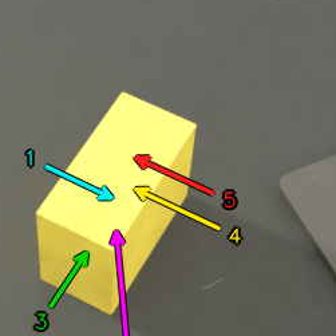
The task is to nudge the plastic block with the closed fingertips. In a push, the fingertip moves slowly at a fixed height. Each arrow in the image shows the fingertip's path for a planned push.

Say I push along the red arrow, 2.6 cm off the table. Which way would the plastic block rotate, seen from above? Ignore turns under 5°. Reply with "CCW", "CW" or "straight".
CCW
